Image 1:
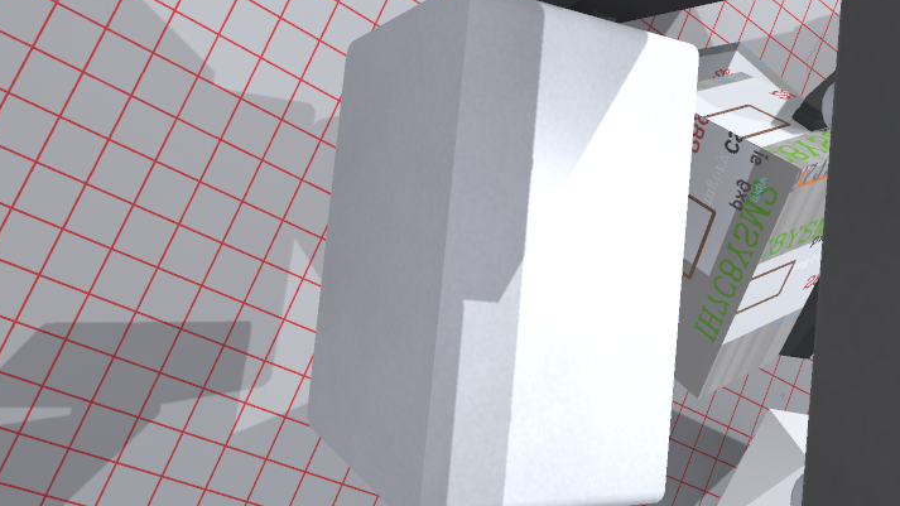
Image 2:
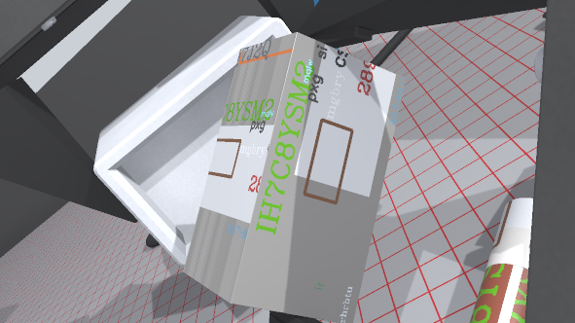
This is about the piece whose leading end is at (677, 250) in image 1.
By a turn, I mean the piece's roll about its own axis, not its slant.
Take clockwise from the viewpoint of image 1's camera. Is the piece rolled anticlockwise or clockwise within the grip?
anticlockwise
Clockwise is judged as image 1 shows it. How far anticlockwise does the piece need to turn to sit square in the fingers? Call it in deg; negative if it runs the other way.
-9.4
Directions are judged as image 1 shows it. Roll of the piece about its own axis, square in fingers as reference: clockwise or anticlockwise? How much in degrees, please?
9.4° anticlockwise
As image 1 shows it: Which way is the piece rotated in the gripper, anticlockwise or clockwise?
anticlockwise
